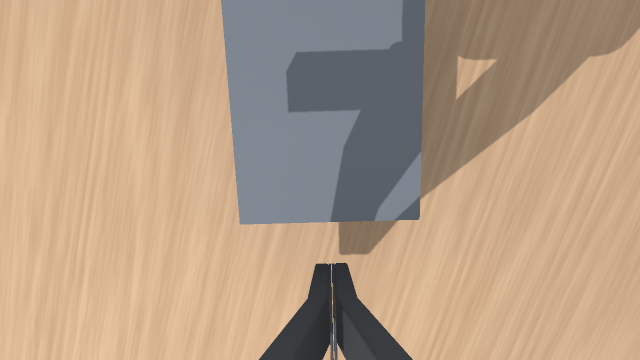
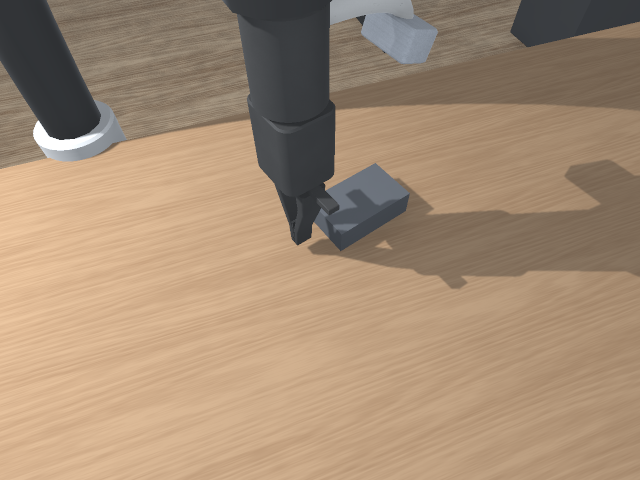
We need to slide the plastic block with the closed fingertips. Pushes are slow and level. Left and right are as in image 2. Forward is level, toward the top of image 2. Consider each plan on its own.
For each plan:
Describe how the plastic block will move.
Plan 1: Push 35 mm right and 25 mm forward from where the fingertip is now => It slides along with almost no turn.
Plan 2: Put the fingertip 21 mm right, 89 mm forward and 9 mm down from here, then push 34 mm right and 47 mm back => It slides along with almost no turn.
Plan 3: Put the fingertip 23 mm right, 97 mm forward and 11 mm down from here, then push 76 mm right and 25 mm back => It slides, and turns clockwise by about 30° (seen from above).
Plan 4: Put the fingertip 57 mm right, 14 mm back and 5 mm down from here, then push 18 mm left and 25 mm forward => It slides, and turns clockwise by about 20° (seen from above).
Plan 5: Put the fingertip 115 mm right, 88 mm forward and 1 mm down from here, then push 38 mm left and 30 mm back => It slides along with almost no turn.
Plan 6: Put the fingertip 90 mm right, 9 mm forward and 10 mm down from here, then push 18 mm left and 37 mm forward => It slides, and turns counterclockwise by about 20° (seen from above).
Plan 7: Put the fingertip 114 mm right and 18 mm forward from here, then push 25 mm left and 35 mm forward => It slides, and turns counterclockwise by about 20° (seen from above).
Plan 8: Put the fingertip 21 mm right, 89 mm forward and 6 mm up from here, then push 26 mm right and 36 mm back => It slides along with almost no turn.
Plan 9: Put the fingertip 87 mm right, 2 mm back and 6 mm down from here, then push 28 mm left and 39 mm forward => It slides along with almost no turn.
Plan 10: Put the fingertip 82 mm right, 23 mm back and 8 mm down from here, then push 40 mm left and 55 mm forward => It slides, and turns clockwise by about 25° (seen from above).
